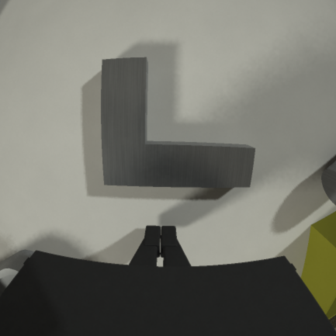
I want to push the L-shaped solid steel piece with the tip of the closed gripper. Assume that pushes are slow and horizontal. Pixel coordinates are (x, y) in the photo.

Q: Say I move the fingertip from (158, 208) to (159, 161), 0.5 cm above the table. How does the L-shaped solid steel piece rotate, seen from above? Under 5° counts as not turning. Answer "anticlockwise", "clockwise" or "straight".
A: straight
